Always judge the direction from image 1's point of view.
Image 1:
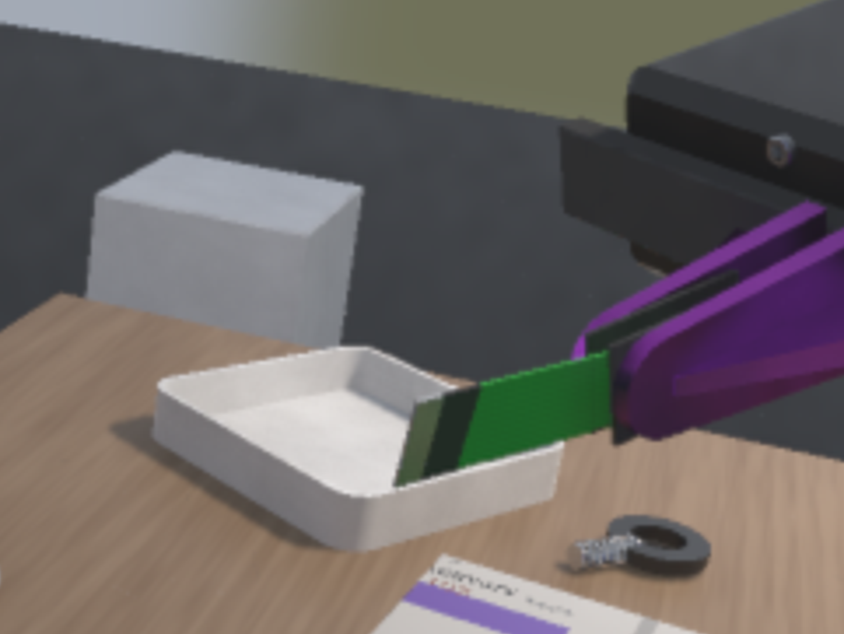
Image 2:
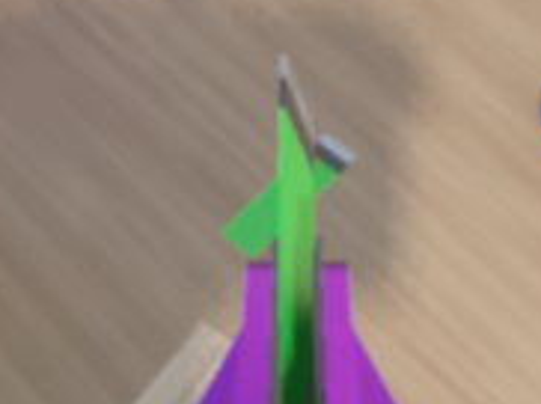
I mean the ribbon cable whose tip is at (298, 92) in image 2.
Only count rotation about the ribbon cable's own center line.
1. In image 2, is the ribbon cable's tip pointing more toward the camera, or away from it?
away

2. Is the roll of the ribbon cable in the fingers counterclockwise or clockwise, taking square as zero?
clockwise

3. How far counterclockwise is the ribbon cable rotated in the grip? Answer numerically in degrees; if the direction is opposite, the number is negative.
-16
